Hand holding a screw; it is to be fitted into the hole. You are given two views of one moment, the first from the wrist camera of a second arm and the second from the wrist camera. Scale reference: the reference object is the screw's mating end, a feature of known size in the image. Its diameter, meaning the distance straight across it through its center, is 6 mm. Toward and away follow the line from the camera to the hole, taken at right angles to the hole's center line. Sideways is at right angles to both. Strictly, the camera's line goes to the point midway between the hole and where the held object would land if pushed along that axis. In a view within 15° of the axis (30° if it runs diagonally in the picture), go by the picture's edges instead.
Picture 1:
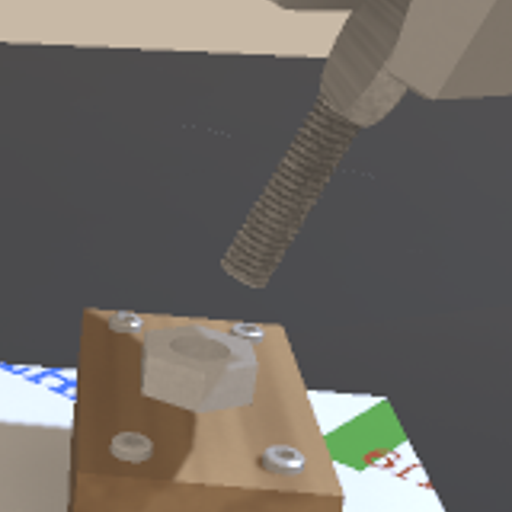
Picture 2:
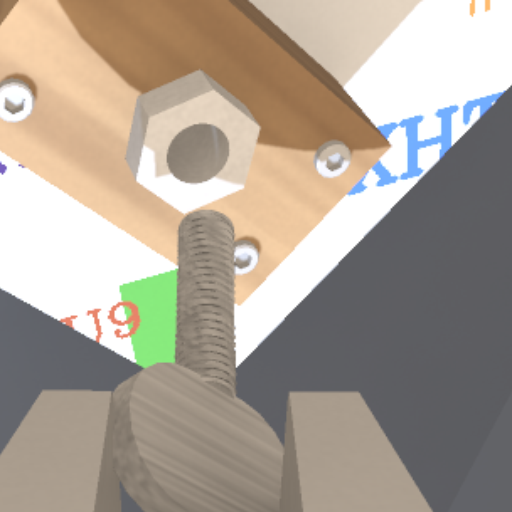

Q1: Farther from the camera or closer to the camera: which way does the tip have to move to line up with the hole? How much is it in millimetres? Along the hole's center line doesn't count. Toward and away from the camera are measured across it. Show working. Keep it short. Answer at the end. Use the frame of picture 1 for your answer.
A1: Picture 1: tip at (242, 274), hole at (200, 347)
Picture 2: tip at (206, 228), hole at (198, 154)
Let g be the gap along the axis, d the offset away from picture 1's camera, and s the offset to the right in picture 1
s ≈ 3.6 mm
In picture 1 it looks 8.9 mm out along the axis: 0.93 g + 0.38 d - 0.01 s = 8.9
In picture 2 it looks 6.8 mm out along the axis: 0.54 g + 0.83 d + 0.17 s = 6.8
Solving: g = 8.9 mm, d = 1.6 mm
Final answer: closer, 1.6 mm
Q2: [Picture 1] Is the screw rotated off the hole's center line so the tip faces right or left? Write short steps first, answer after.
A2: Tip at (242, 274)
30 mm back along its center line: (384, 38)
If it were straight, that would be at (281, 6)
The difference has a component of 107.1 px right
At about 9.67 px/mm, that's 107.1 / 9.67 = 11.1 mm
Its tail end leans asin(11.1 / 30) = 22° that way, so its tip points left
Final answer: left
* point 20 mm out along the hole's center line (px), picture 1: (222, 181)
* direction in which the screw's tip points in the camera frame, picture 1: [-0.44, 0.81, 0.39]
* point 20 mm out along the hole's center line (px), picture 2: (257, 253)
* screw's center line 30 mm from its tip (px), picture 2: (204, 471)
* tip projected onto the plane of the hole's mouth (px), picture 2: (182, 186)
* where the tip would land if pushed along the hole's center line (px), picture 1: (231, 346)
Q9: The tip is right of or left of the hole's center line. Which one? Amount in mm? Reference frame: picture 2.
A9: left, 3.2 mm
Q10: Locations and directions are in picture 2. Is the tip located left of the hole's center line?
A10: yes
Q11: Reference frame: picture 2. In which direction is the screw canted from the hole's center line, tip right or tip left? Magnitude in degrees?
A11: right, 21°
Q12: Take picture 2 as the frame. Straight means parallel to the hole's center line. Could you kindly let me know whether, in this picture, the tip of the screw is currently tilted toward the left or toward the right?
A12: The tip is tilted toward the right.
